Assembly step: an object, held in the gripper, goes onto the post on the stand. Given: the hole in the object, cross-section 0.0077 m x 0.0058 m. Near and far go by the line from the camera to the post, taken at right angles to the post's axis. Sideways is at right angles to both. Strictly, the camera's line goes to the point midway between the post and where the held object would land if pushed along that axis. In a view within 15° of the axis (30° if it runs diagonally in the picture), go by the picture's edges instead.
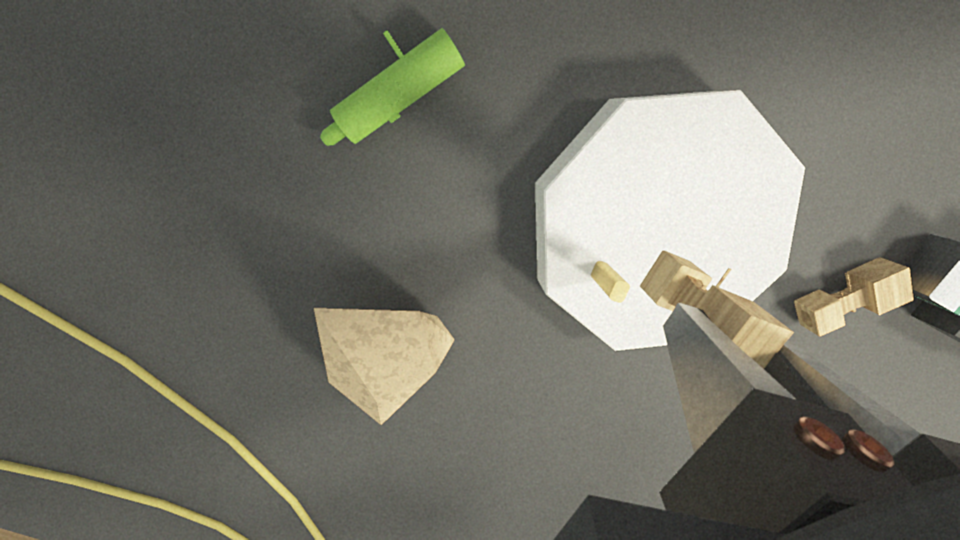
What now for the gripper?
Tilt the object's rear end 3° up in the image and 6° towards the camera, pivoting on its leading end. Roll it 5° counterclockwise, as seen from its rear end. Shift the object 12.8 mm down in the image and 0.9 mm towards the camera. Then slide it straight on.
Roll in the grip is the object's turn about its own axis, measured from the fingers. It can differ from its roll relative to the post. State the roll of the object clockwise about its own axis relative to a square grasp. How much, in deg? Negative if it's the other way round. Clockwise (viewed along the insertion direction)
5
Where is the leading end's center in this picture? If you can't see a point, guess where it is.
[664, 273]
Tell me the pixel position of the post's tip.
[620, 292]
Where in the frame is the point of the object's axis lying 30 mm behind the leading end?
[728, 332]
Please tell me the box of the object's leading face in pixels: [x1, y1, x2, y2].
[637, 248, 691, 297]
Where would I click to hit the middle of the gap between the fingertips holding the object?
[719, 327]
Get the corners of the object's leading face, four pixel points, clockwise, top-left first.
[662, 248], [691, 260], [667, 297], [637, 286]
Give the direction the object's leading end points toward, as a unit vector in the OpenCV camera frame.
[-0.14, -0.44, 0.89]
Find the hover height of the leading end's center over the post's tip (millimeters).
8.4 mm
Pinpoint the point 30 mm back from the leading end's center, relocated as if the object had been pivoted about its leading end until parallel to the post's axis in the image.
[725, 320]
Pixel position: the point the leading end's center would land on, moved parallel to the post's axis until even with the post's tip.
[651, 263]
